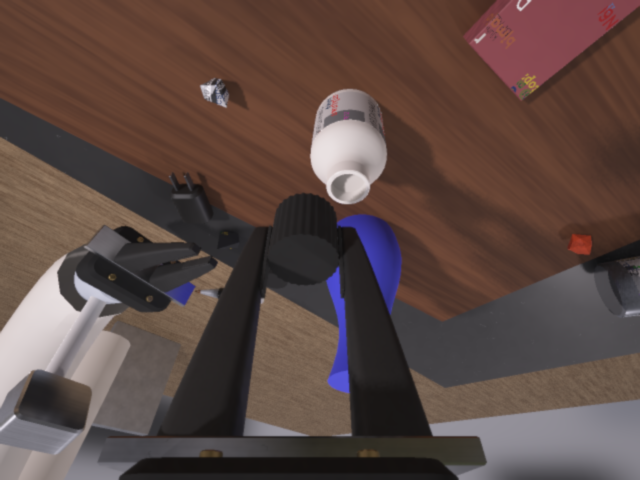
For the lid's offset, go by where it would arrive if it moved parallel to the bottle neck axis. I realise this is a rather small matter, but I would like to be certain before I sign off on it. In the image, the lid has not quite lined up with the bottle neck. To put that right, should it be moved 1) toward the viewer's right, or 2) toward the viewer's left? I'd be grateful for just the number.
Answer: 1
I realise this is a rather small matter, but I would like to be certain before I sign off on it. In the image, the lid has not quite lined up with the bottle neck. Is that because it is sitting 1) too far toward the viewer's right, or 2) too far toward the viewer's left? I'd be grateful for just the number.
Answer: 2
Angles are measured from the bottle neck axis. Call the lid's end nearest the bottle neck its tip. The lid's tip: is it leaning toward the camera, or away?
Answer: away
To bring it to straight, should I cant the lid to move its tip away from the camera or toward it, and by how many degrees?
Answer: Tip toward the camera, 8°
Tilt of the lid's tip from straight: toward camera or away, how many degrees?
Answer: Away, 8°
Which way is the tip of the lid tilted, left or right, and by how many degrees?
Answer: Left, 3 degrees
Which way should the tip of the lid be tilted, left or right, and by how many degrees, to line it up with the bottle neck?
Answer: Right, 3 degrees
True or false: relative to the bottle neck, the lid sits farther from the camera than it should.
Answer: False
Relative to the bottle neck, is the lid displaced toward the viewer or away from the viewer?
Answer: Toward the viewer
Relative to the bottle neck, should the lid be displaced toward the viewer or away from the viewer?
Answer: Away from the viewer
